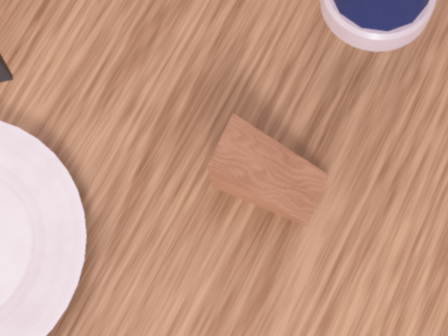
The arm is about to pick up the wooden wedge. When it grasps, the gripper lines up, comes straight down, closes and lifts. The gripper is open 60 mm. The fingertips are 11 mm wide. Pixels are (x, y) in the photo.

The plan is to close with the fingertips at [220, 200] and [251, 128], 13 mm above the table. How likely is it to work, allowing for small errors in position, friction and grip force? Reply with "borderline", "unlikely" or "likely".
likely
